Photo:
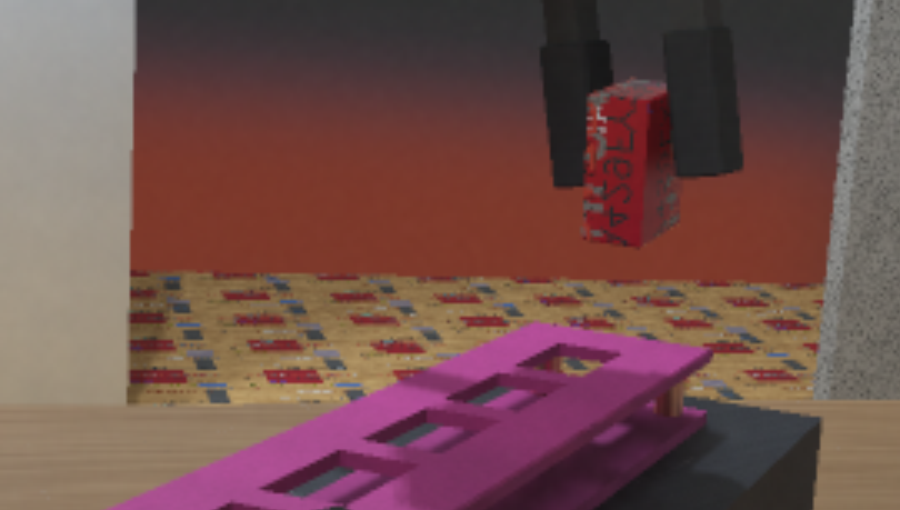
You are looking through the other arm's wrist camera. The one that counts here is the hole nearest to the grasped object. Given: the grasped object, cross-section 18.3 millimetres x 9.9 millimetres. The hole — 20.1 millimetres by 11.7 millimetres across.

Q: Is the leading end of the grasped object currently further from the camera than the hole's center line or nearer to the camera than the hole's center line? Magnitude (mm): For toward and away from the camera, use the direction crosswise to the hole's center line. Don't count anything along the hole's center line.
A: Can't tell exactly from this view: somewhere between 3 mm nearer and 7 mm further. I'd look again from closer, or from another side.
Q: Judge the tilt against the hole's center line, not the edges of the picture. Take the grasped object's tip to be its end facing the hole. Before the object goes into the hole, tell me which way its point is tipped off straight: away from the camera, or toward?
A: Away
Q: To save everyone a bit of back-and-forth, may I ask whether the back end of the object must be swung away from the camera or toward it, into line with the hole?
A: Away
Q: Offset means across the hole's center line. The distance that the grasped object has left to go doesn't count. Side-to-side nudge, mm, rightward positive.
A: -8 mm
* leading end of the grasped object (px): [631, 232]
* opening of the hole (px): [570, 359]
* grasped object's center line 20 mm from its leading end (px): [638, 109]
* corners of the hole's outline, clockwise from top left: [513, 365], [559, 343], [624, 353], [581, 376]
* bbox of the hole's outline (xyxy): [513, 343, 624, 376]
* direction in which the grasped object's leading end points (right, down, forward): [-0.06, 0.95, 0.30]
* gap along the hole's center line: 22 mm
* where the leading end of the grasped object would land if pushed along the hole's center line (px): [620, 365]
